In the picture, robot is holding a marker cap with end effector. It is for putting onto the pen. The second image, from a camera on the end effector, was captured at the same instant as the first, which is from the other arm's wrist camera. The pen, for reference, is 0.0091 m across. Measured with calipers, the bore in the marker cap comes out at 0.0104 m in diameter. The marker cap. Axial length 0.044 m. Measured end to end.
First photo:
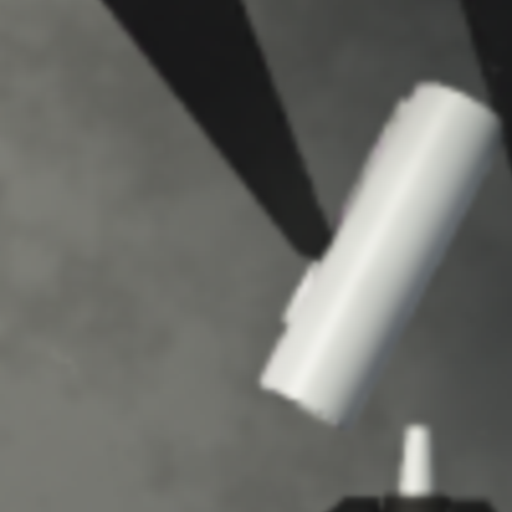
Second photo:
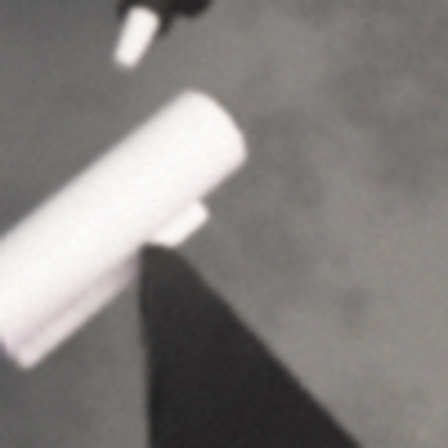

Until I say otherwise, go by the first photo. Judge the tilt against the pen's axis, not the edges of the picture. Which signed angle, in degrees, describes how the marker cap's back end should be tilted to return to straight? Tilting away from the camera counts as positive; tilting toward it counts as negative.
+4°

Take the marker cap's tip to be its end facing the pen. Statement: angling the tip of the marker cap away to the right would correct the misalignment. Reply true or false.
true

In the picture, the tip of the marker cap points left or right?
left

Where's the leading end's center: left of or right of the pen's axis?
Left

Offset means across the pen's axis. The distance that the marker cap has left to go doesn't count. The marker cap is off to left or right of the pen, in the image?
Left

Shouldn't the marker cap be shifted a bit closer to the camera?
Yes

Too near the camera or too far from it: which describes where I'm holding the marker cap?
Too far from it.
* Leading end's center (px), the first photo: (304, 408)
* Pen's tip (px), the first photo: (419, 429)
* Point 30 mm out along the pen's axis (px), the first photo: (426, 192)
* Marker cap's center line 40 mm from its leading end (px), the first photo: (449, 133)
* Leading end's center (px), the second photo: (211, 128)
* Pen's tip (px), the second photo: (122, 64)
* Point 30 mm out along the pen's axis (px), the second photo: (40, 244)
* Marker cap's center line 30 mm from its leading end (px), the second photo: (53, 257)
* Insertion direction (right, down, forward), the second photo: [0.37, -0.86, 0.35]
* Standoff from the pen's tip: 2.9 mm
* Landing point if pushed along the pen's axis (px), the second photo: (218, 111)
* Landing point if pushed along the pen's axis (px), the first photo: (303, 431)

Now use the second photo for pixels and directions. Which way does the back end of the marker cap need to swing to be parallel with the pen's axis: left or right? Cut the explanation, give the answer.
Right

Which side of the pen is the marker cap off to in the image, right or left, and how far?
Right, 15.2 mm
